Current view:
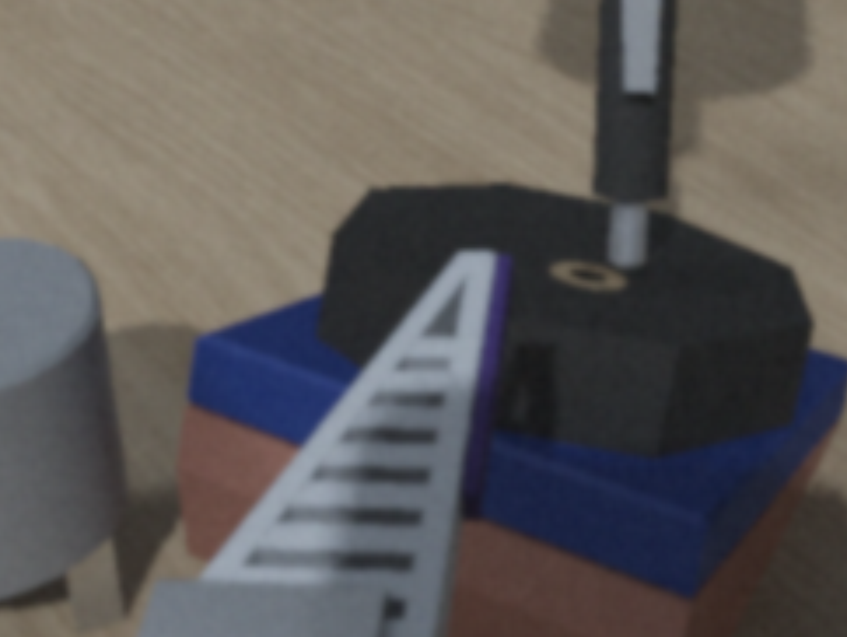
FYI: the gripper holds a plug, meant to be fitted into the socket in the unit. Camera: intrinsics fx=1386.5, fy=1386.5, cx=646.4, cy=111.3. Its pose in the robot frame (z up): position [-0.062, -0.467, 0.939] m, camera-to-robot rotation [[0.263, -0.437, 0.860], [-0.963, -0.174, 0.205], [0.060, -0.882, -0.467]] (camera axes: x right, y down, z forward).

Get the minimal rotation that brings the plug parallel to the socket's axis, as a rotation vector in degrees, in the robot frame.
[8, 1, -3]
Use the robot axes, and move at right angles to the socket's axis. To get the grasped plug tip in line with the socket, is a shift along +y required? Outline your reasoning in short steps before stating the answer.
Move right ≈ -5.4 mm, along [0.18, -0.98, -0.12]
Move farther from the camera ≈ -1.4 mm, along [0.93, 0.20, -0.31]
y: -5.4 × -0.98 + -1.4 × 0.2 = 5.0 mm
Answer: Yes
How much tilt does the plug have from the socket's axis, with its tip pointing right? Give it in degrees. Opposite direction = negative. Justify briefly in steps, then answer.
Tip at (626, 265)
20 mm back along its center line: (632, 134)
If it were straight, that would be at (652, 137)
The difference has a component of 20.2 px left
At about 6.76 px/mm, that's 20.2 / 6.76 = 3.0 mm
Its tail end leans asin(3.0 / 20) = 9° that way, so its tip points right
Answer: 9
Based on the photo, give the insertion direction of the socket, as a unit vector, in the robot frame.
[-0.33, 0.05, -0.94]
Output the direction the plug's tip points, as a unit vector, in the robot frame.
[-0.32, -0.10, -0.94]
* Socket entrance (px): (588, 275)
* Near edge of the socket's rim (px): (587, 281)
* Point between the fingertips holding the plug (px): (643, 81)
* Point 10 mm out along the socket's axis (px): (600, 211)
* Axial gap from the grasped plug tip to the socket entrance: 2.3 mm
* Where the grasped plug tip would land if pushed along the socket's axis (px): (623, 280)
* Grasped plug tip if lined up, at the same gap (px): (591, 261)
